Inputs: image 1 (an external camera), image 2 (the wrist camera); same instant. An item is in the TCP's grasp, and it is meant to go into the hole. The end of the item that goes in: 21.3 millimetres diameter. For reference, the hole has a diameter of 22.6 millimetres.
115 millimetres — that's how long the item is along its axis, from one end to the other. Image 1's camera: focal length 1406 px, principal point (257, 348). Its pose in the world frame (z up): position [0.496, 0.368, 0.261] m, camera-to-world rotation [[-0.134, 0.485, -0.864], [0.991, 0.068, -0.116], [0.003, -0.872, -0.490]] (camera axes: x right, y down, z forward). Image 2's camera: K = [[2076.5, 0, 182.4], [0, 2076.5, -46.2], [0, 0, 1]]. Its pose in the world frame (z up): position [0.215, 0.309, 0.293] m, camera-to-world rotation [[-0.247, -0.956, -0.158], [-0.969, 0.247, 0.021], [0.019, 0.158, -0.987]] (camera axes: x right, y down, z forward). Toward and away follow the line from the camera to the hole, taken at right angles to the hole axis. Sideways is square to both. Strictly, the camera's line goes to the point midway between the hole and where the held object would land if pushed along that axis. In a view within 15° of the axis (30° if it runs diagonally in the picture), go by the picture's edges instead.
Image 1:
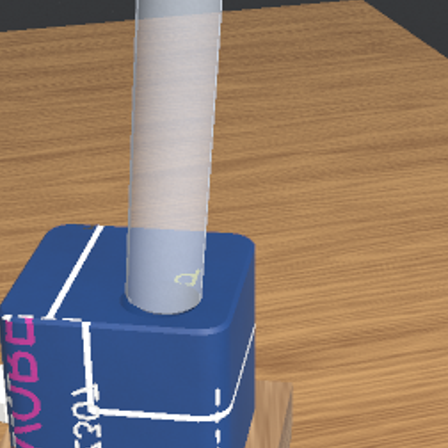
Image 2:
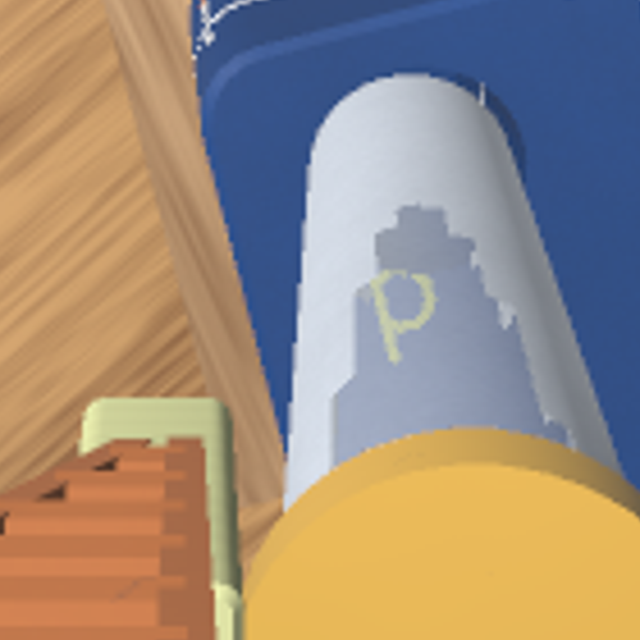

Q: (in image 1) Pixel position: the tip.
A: (163, 296)
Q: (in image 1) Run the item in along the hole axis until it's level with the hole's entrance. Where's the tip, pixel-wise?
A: (163, 300)
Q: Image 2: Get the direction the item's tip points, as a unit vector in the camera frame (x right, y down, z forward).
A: [0.08, -0.13, 0.99]
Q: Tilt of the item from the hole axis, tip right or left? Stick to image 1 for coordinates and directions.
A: Left
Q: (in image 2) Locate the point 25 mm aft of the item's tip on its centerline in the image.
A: (418, 235)
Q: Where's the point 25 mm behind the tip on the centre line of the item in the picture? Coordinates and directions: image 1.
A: (167, 217)
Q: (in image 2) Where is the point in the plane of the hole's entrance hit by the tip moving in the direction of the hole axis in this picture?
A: (409, 169)
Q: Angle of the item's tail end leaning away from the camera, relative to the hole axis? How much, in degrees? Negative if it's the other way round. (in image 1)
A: -4
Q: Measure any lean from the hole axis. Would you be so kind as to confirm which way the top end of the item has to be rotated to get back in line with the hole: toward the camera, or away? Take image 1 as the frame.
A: Away
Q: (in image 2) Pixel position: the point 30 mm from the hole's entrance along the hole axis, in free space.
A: (463, 256)
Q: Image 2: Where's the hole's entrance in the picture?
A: (420, 171)
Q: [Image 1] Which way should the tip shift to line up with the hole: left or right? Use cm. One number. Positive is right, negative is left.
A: -0.10
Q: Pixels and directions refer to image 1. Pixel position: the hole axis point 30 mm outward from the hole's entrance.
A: (156, 200)
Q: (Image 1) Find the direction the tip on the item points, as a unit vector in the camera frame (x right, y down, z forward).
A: [-0.08, 0.84, 0.54]
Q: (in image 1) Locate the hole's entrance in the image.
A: (160, 299)
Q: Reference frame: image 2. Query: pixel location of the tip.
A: (410, 172)
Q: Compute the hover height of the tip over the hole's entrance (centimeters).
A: 0.11
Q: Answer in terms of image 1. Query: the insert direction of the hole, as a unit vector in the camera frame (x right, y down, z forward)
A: [0.00, 0.87, 0.49]
